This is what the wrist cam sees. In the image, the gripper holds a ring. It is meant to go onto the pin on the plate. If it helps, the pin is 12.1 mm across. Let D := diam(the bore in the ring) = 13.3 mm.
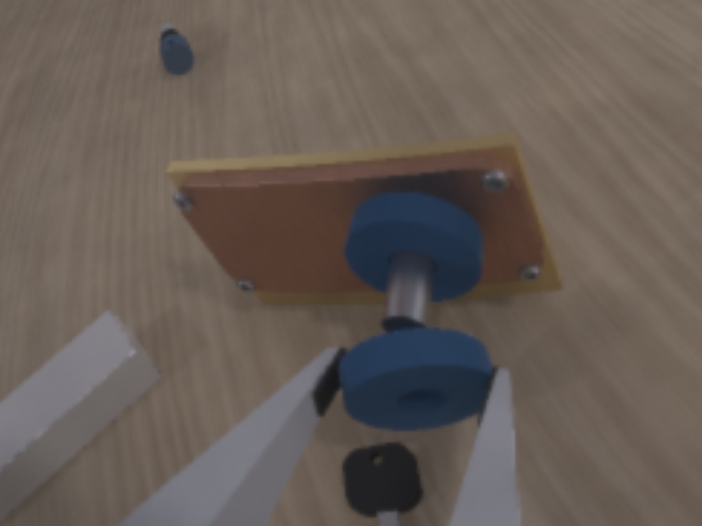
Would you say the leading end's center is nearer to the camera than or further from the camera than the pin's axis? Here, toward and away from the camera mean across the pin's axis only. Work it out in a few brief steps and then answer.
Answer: Leading end at [414, 365], pin at [404, 328]
Gap along the axis ≈ 8.7 mm
Pushed straight on, it lands at [417, 337]
Its miss has a component of 7.2 px further from the camera
Scale that way ≈ 1.81 px/mm
Offset = 7.2 / 1.81 = 4.0 mm
Answer: further
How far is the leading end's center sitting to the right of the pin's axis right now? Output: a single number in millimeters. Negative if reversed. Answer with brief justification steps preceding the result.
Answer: Leading end at [414, 365], pin at [404, 328]
Gap along the axis ≈ 8.7 mm
Pushed straight on, it lands at [417, 337]
Its miss has a component of 13.6 px to the right
Scale that way ≈ 3.88 px/mm
Offset = 13.6 / 3.88 = 3.5 mm
Answer: +3.5
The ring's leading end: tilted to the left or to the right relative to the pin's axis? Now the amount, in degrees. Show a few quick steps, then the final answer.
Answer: Leading end at [414, 365]
10 mm back along its center line: [422, 399]
If it were straight, that would be at [411, 399]
The difference has a component of 10.7 px to the right
At about 4.12 px/mm, that's 10.7 / 4.12 = 2.6 mm
Its back end leans asin(2.6 / 10) = 15° that way, so its leading end points to the left
Answer: left, 15 deg
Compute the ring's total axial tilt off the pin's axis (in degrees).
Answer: 15 deg
